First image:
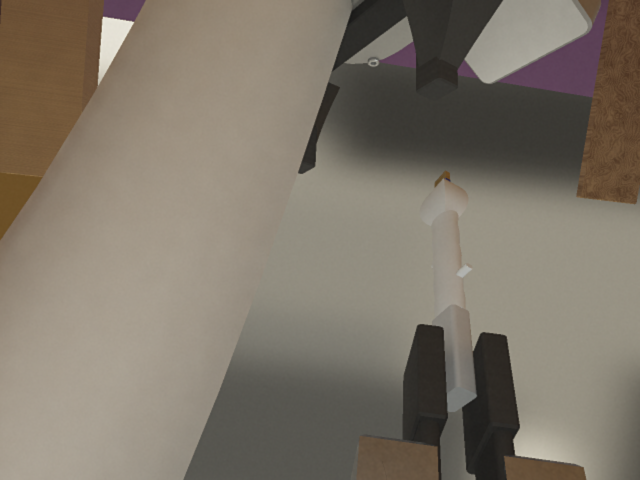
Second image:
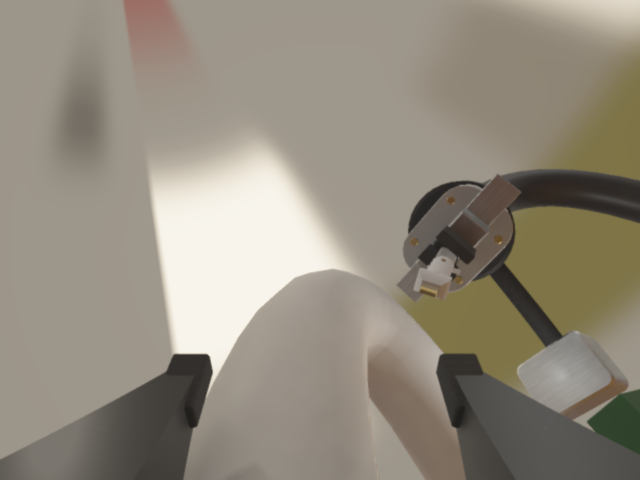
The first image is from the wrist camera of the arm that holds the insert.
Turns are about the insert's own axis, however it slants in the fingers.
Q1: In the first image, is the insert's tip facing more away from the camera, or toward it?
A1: Away
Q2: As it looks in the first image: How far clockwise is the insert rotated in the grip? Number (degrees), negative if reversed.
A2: 25
